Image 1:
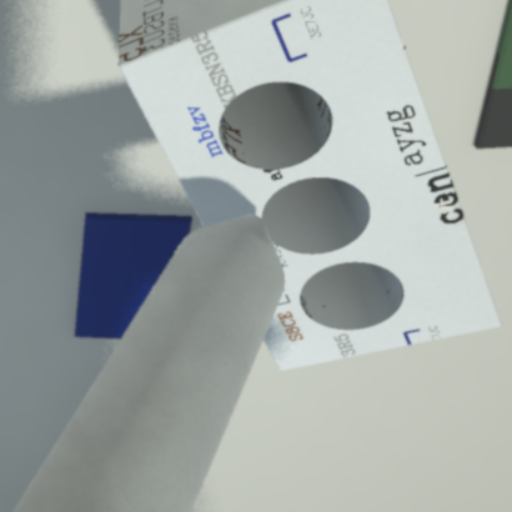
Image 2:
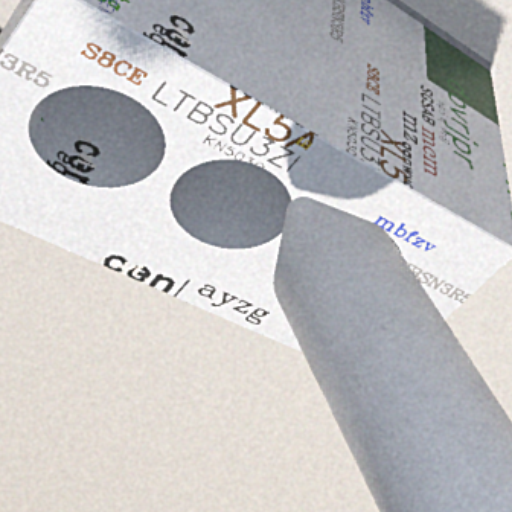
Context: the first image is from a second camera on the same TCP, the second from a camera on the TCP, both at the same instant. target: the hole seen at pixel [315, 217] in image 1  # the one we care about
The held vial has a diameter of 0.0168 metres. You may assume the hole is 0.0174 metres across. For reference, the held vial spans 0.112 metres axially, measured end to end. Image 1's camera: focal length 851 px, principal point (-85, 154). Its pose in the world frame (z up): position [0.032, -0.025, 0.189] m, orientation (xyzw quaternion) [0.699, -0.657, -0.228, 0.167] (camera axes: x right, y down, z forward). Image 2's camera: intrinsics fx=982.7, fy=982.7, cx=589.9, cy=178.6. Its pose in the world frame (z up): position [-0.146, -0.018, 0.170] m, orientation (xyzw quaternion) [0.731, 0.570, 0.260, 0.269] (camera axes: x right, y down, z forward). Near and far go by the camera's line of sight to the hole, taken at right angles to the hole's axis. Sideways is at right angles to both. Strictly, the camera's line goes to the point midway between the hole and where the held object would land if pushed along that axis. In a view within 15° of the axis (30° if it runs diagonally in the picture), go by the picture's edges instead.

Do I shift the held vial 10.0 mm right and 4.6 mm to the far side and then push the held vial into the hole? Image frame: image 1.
No. Tilt the held vial's rear end 17.4° right and 12.7° to the far side, pivoting on its leading end. Then make that move, and slide it straight in.
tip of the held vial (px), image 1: (252, 225)
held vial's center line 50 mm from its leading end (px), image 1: (153, 415)
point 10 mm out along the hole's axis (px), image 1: (324, 255)
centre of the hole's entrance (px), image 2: (232, 205)
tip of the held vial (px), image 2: (300, 208)
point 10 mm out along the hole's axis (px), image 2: (223, 250)
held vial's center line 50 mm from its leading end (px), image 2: (441, 456)
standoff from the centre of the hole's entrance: 5.1 mm
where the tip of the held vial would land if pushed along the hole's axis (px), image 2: (303, 186)
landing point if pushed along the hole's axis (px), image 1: (249, 206)
